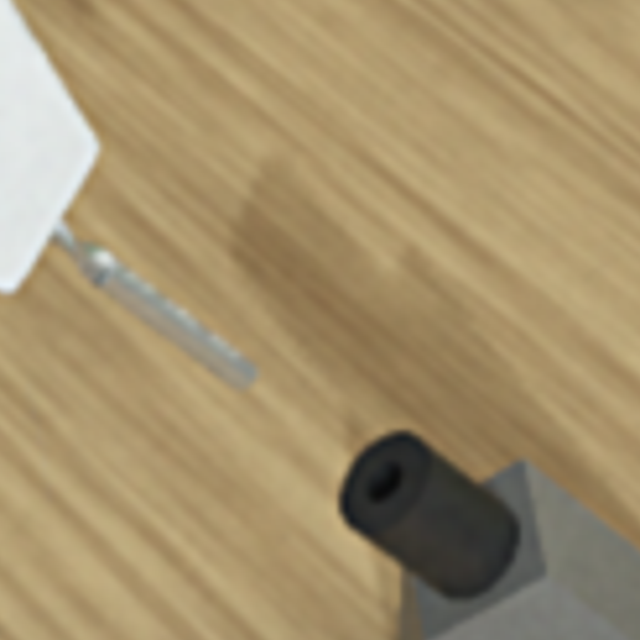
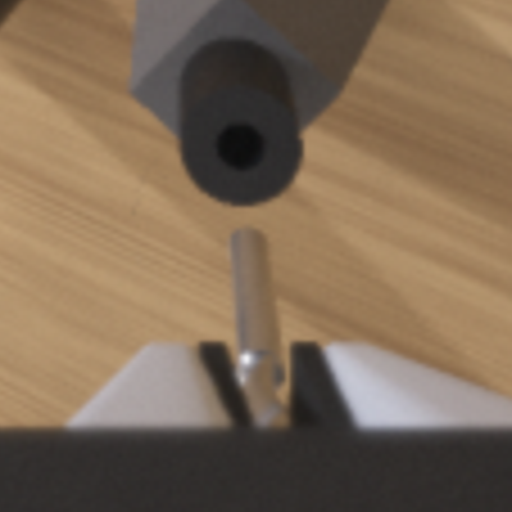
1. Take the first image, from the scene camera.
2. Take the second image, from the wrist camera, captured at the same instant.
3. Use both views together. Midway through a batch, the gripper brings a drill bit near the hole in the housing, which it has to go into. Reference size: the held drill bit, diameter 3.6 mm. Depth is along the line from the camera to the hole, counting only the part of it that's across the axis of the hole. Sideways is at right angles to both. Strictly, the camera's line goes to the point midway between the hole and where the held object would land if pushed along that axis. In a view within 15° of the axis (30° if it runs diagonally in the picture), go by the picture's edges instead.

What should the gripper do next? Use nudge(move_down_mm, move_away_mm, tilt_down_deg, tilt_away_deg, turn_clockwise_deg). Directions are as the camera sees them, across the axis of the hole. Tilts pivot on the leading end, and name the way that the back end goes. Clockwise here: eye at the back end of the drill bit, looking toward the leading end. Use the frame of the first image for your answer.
nudge(0.0, 0.2, 0, 0, 0)
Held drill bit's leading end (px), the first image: [247, 378]
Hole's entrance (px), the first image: [384, 482]
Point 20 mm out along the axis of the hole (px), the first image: [270, 396]
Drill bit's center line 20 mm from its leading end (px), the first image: [122, 284]
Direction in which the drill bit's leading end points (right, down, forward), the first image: [0.63, 0.46, 0.63]
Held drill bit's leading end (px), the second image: [248, 244]
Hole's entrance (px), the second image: [240, 146]
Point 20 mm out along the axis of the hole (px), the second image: [249, 225]
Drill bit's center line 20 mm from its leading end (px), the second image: [260, 353]
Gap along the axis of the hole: 24 mm
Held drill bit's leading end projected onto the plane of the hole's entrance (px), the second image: [238, 146]
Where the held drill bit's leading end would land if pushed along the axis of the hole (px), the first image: [385, 482]
